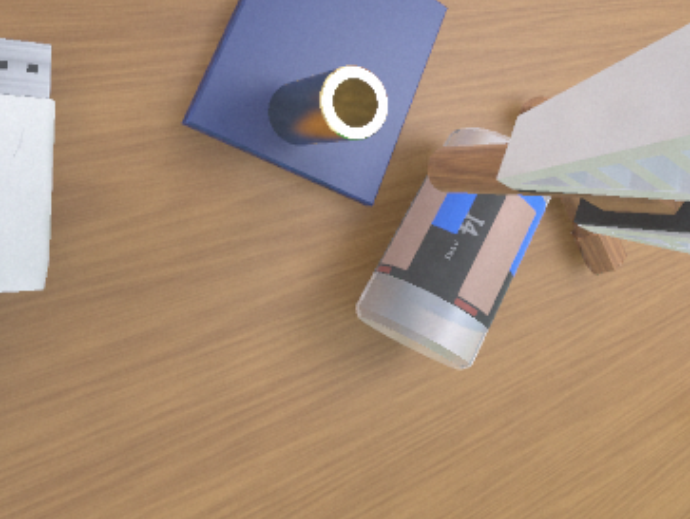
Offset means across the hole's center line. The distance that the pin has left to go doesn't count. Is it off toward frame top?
No
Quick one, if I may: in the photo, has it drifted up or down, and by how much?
Down, 17.7 mm
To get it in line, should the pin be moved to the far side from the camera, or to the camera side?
To the camera side, 21.3 mm.
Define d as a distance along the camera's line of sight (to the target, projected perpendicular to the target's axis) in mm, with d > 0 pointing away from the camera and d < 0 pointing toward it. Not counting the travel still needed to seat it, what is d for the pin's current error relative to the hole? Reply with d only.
21.3
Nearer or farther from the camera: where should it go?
nearer
